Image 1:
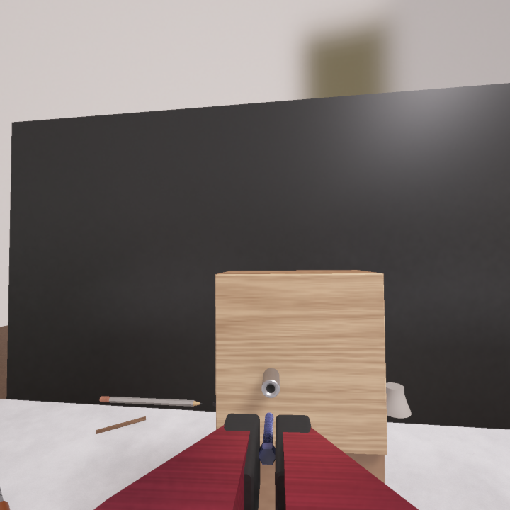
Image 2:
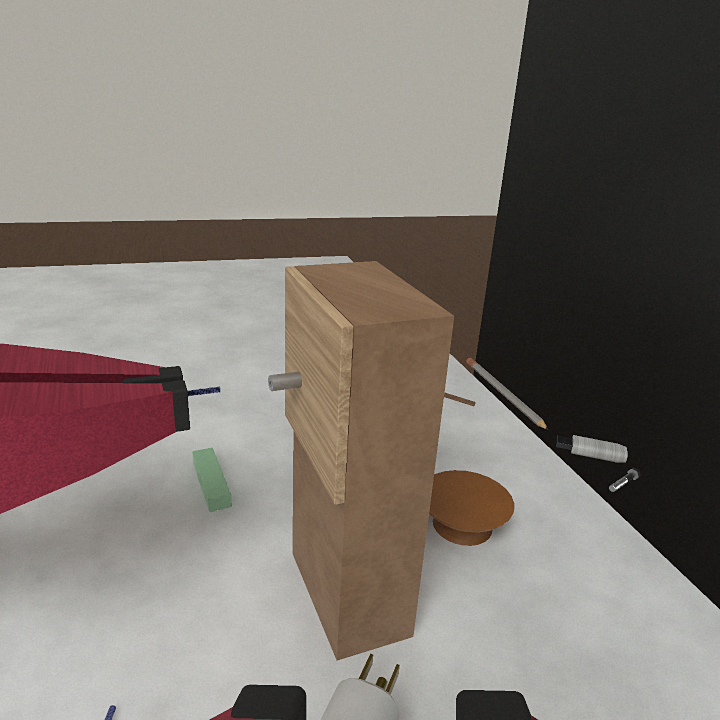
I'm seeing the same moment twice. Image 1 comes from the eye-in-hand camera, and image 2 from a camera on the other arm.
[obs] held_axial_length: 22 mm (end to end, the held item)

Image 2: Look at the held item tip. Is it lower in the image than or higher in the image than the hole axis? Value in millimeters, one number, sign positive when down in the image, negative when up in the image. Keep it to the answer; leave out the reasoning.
-0.3
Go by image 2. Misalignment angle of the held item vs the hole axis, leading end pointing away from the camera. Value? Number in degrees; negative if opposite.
0
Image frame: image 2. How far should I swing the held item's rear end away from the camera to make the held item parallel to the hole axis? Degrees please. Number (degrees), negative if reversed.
0
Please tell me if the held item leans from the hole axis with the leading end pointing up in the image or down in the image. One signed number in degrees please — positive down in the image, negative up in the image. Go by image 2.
0
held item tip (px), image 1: [269, 416]
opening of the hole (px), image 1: [270, 389]
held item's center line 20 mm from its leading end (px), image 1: [267, 453]
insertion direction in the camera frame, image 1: [0.07, 0.03, 1.00]
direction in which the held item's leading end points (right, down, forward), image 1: [0.06, 0.04, 1.00]
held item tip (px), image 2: [220, 389]
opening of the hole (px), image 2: [269, 383]
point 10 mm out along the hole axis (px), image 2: [248, 386]
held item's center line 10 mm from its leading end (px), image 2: [197, 392]
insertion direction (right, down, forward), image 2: [0.93, -0.11, 0.36]
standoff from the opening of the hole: 22.9 mm
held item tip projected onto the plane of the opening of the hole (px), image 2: [269, 382]
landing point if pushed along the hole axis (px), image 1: [270, 388]
